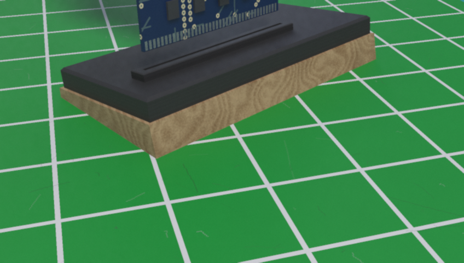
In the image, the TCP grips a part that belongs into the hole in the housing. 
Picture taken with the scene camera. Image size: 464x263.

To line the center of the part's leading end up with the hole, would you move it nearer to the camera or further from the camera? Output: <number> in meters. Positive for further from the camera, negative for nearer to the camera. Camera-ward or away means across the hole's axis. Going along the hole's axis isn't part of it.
0.0015

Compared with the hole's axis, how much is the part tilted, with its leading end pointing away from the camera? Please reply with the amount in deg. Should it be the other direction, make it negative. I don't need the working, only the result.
2

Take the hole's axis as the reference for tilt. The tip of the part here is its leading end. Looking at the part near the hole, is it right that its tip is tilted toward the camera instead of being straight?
No

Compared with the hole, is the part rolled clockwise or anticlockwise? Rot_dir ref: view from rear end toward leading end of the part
Anticlockwise

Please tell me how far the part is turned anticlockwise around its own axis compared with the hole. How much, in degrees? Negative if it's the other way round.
3

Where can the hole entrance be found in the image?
(218, 44)

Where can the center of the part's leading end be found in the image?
(216, 29)

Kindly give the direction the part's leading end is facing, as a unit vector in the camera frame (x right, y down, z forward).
[0.03, 0.90, 0.44]

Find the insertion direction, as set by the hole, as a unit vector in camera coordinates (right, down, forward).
[0.08, 0.91, 0.41]

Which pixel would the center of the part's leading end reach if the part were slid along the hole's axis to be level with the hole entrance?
(217, 45)
